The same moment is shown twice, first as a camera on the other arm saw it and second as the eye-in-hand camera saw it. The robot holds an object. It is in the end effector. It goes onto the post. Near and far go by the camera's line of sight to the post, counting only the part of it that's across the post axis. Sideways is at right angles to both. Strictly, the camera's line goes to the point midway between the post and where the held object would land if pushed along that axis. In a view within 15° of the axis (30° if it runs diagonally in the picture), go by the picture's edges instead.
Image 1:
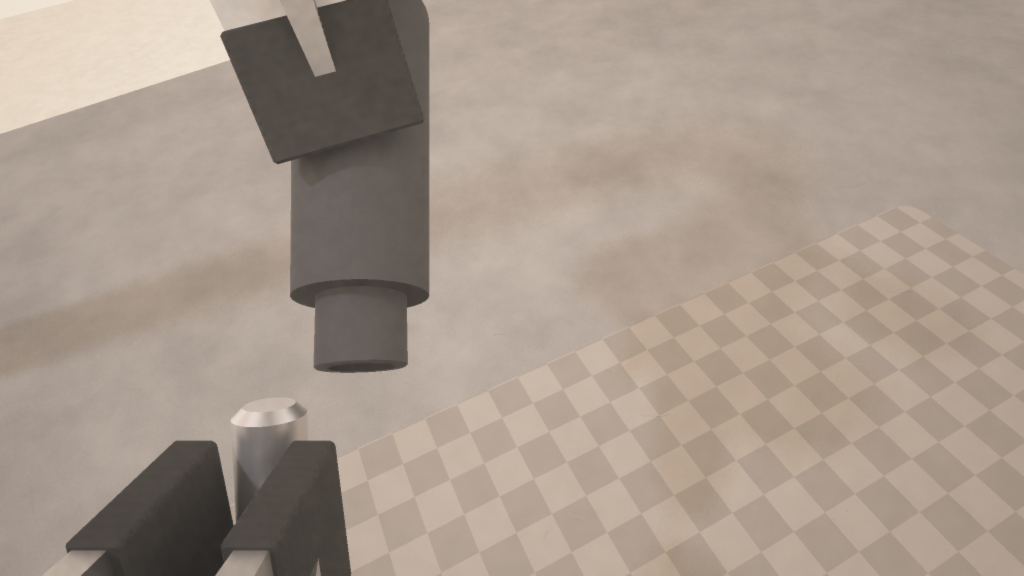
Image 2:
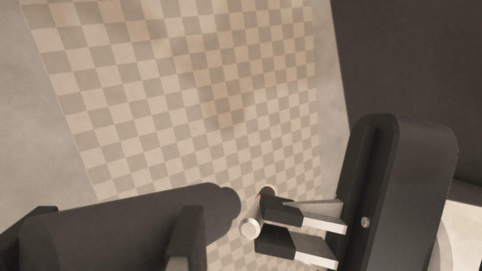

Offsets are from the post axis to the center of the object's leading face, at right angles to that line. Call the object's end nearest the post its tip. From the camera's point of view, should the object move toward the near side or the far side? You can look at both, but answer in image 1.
Toward the near side.
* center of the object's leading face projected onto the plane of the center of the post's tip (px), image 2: [229, 201]
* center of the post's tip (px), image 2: [248, 230]
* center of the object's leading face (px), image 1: [361, 367]
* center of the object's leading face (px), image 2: [227, 203]

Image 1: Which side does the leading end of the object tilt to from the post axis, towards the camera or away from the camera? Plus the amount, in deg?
towards, 20 degrees
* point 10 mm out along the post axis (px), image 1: [266, 341]
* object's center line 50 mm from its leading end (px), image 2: [134, 239]
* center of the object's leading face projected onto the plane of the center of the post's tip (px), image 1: [362, 383]

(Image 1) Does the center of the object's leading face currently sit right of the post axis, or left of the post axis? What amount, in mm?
right, 14.7 mm

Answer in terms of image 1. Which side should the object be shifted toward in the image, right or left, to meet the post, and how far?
Left, 14.7 mm
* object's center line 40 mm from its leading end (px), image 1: [362, 167]
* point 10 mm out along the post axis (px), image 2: [244, 238]
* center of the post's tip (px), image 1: [269, 404]

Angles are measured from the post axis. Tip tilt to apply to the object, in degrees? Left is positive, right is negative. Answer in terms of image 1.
-3°

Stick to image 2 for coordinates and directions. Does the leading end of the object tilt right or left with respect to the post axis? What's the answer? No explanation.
right

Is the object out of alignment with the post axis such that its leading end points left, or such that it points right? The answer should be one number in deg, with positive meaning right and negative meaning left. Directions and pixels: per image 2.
20
